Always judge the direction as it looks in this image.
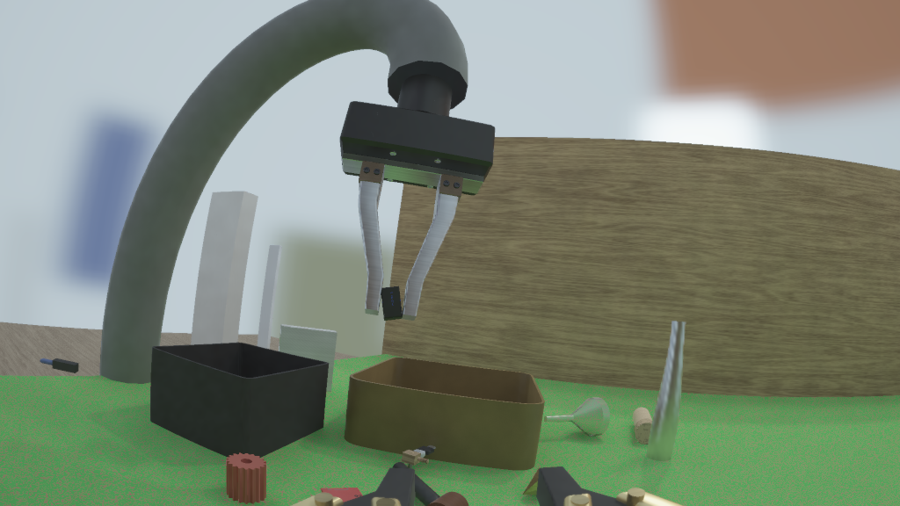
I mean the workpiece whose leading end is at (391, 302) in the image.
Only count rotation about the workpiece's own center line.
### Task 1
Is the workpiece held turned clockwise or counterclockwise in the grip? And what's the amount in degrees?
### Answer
15 degrees counterclockwise
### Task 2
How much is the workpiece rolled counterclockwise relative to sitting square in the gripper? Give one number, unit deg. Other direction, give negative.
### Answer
15
